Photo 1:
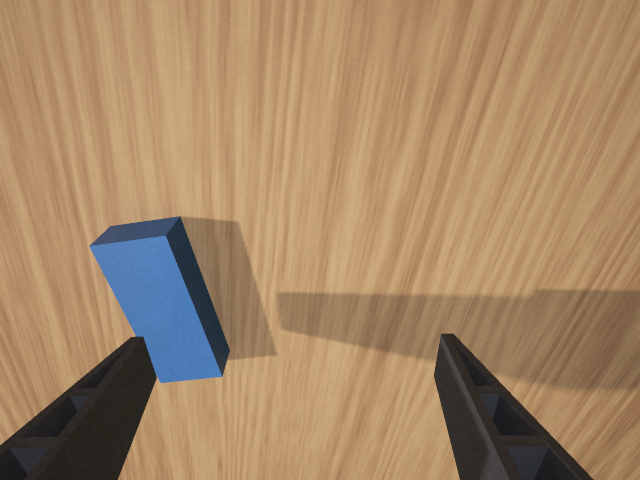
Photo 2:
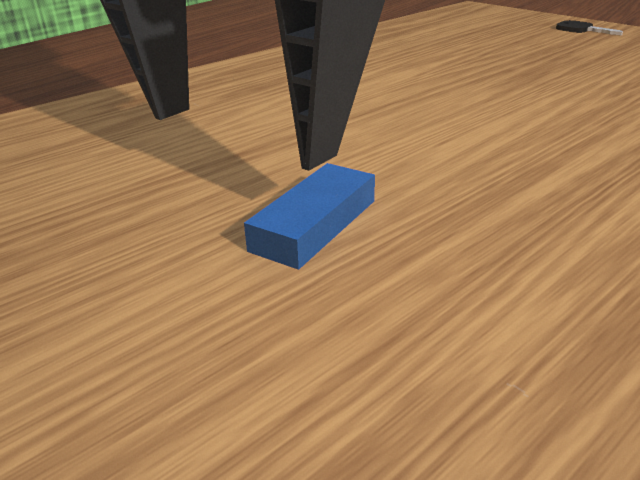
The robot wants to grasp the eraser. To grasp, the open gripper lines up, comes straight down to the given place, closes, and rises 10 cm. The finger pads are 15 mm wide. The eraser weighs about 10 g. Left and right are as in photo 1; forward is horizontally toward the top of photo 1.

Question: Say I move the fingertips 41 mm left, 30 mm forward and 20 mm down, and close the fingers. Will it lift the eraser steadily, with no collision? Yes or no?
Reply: Yes

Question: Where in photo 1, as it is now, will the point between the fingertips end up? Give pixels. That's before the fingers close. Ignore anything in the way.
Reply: (143, 221)

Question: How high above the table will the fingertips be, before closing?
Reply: 5 mm

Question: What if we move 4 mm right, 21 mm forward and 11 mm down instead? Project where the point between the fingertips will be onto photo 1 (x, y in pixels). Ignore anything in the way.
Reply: (308, 269)

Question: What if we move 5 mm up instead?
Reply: (291, 371)

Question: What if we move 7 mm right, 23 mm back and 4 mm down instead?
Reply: (320, 402)

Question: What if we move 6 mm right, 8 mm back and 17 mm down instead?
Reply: (316, 334)
